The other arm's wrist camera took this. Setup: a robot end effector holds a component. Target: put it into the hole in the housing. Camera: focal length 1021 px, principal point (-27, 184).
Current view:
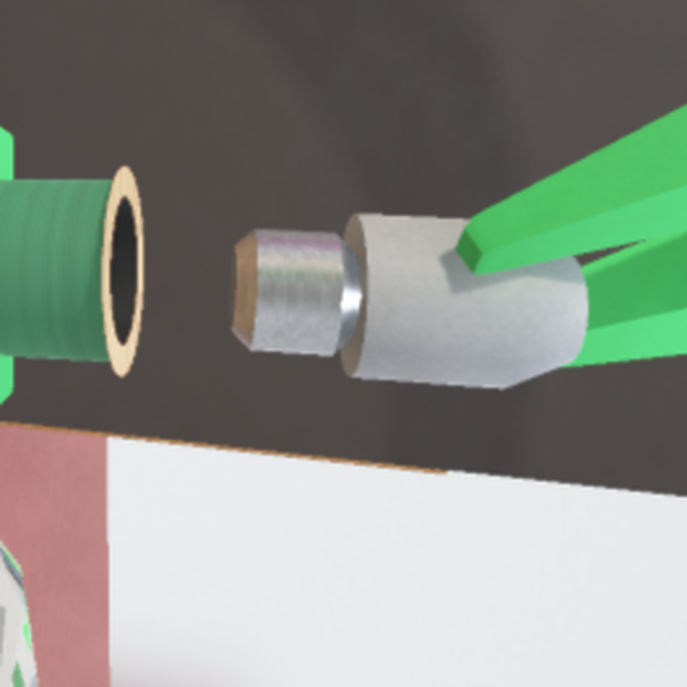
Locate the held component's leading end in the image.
(232, 287)

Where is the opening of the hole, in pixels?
(124, 270)

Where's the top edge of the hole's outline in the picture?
(125, 195)

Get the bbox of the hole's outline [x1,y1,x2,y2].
[109, 196, 137, 346]

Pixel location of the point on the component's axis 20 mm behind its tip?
(403, 298)

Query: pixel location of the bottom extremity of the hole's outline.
(123, 346)

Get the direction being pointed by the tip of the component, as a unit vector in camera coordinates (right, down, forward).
[-0.98, -0.05, 0.18]

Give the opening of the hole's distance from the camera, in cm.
10.5 cm

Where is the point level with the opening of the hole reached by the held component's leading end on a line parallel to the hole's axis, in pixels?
(165, 285)

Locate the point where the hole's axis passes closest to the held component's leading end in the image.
(207, 272)

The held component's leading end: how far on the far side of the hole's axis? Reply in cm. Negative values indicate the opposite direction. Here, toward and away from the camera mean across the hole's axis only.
+2.73

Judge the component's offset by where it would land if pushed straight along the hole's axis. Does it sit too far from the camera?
Yes.

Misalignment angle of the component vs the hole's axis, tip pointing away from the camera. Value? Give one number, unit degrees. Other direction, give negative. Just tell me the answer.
-9

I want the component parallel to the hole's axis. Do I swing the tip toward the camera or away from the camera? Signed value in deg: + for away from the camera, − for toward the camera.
+9

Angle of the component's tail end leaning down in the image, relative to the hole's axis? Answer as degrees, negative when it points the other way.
+2

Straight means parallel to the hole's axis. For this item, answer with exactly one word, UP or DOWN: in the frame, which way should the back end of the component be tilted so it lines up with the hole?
UP
